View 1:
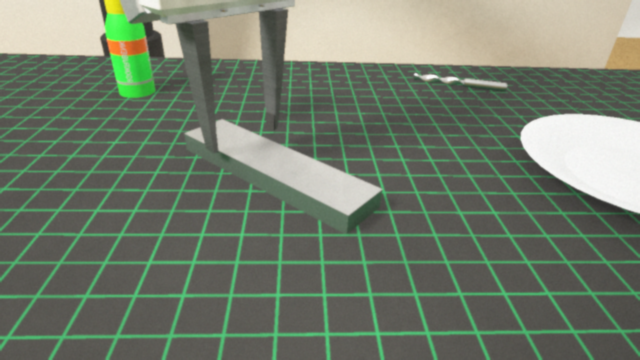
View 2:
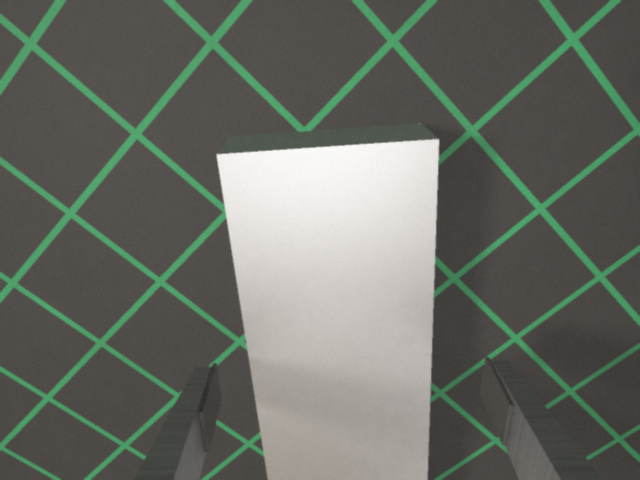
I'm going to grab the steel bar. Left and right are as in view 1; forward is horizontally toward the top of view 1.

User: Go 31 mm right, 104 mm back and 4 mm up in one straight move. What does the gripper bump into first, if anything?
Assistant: Nothing
